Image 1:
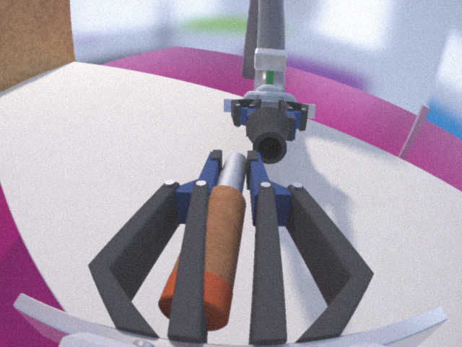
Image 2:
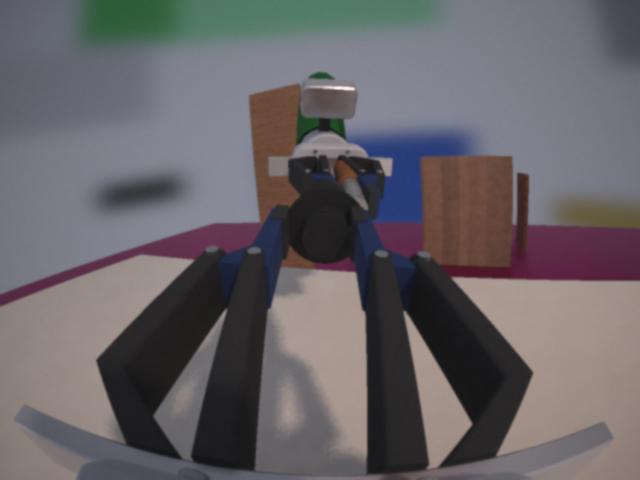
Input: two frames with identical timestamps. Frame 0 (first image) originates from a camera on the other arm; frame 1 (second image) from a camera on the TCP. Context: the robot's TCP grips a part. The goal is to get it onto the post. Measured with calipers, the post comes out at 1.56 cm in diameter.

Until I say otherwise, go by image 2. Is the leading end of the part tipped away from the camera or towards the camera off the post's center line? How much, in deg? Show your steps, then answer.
If it were straight, the part would be seen about 18° from end-on
It's seen about 17° from end-on
Its back end leans 18 - 17 = 1° towards the camera, so its leading end points away from the camera
Answer: 1 degree away
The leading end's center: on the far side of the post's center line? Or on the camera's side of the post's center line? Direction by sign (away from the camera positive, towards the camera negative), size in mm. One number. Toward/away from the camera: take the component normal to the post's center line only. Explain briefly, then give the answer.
Image 2: leading end at (323, 197), post at (356, 208)
Image 1: leading end at (269, 148), post at (236, 162)
Let g be the gap along the axis, d the offset away from image 2's camera, and s the offset to the right in image 2
s ≈ -20.1 mm
In image 2 it looks -12.6 mm out along the axis: 0.36 g + 0.93 d + 0.12 s = -12.6
In image 1 it looks 16.1 mm out along the axis: 0.41 g - 0.91 d - 0.03 s = 16.1
Solving: g = 7.3 mm, d = -13.8 mm
Answer: -13.8
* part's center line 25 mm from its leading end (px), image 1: (268, 137)
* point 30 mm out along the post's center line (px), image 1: (240, 148)
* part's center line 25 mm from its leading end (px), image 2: (324, 210)
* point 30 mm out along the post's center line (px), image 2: (361, 226)
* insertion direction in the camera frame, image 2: [0.00, -0.43, 0.90]
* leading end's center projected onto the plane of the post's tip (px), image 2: (323, 194)
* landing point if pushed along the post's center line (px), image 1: (270, 152)
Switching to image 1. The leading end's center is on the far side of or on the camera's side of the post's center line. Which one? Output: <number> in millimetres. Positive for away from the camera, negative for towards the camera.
-10.9
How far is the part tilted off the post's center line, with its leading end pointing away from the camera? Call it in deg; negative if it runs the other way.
1
